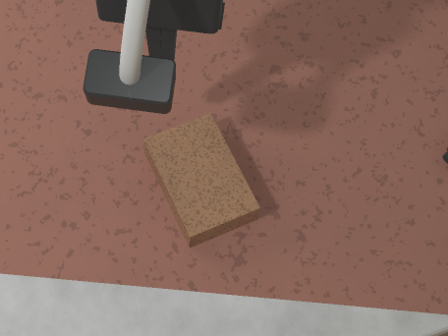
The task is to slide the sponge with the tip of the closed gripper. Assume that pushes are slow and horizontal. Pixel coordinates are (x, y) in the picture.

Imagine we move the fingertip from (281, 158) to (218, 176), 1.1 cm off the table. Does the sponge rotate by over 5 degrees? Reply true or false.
false
